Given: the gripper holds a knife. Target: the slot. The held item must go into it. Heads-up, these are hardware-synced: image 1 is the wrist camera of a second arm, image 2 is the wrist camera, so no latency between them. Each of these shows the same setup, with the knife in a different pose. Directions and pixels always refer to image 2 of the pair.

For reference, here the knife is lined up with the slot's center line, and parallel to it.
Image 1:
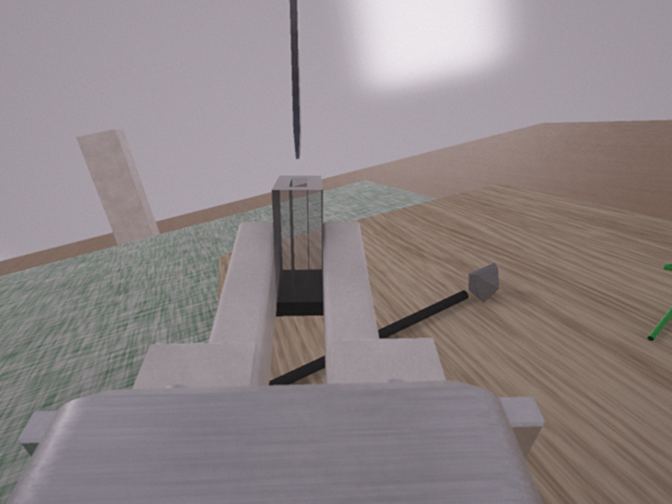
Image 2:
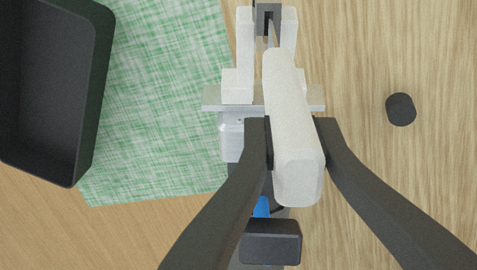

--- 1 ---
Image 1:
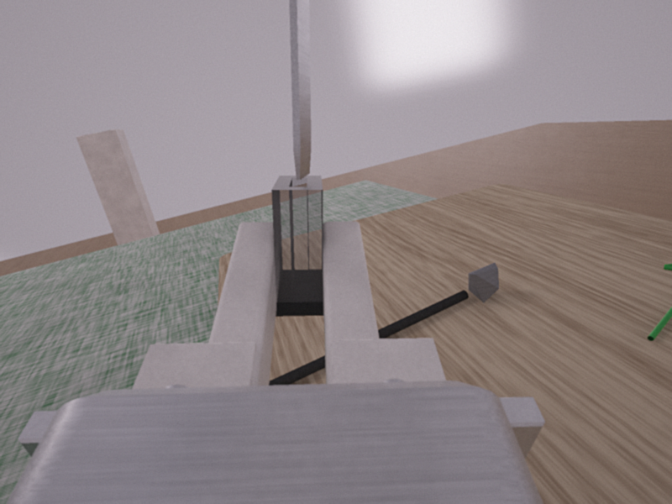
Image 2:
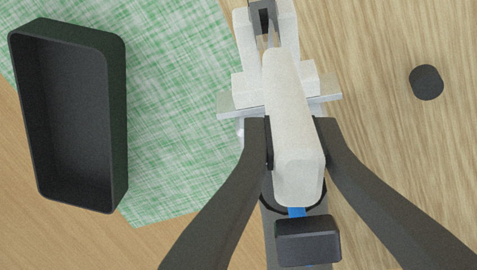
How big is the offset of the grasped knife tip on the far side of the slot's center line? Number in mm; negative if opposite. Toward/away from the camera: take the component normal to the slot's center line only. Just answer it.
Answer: 3.3

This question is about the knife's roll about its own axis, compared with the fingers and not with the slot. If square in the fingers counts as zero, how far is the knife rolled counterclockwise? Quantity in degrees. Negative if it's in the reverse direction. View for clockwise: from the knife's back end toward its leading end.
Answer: 0

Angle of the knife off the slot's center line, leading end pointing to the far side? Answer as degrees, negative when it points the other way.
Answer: 0

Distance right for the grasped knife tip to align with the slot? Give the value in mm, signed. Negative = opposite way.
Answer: -1.4

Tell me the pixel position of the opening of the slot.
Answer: (265, 25)

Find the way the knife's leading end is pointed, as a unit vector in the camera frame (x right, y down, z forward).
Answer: [0.00, -0.51, 0.86]

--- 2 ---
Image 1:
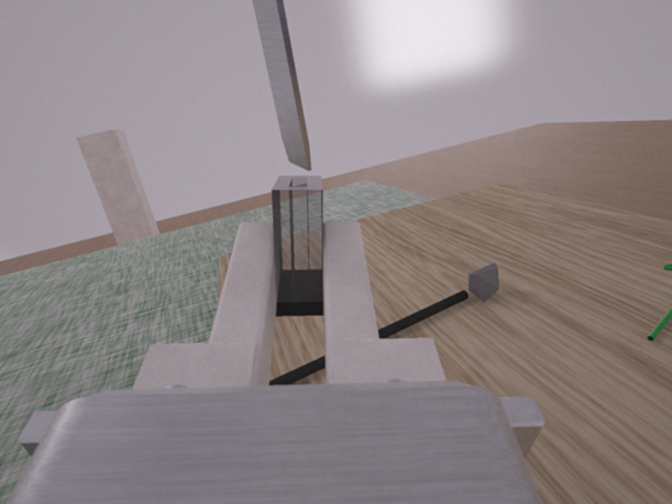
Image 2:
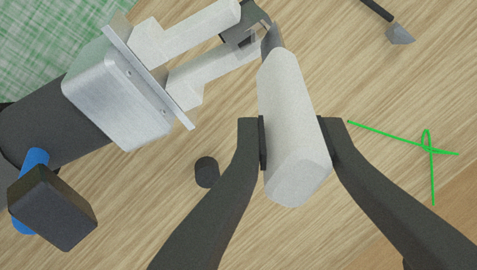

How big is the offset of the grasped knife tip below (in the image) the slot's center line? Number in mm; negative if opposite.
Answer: -4.5

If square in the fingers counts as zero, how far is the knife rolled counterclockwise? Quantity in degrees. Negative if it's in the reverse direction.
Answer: -31

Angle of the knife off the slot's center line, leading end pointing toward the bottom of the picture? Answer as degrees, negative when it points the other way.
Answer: 2

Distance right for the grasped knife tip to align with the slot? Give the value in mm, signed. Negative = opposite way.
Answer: -7.8

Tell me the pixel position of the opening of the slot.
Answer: (253, 38)

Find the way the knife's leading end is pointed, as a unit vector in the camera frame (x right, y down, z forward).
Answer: [0.00, -0.51, 0.86]
